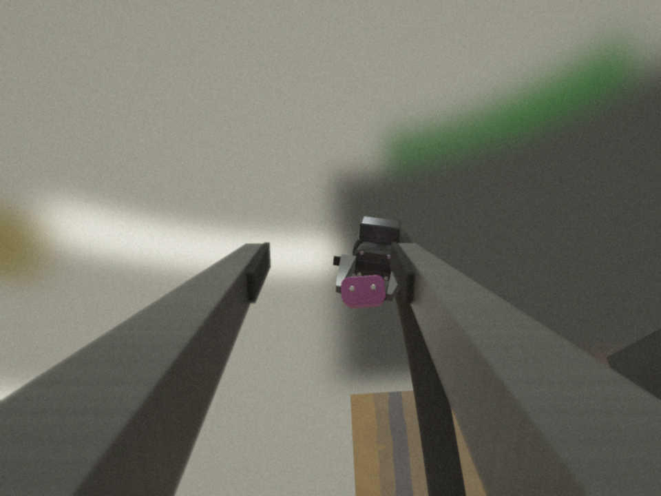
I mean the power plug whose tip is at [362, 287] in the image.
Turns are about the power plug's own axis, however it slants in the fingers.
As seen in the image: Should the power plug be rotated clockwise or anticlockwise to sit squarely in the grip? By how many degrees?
Clockwise, 13 degrees

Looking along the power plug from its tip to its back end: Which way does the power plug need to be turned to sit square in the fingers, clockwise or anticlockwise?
Clockwise

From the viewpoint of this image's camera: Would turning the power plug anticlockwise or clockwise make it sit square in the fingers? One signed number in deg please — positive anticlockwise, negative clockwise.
-13
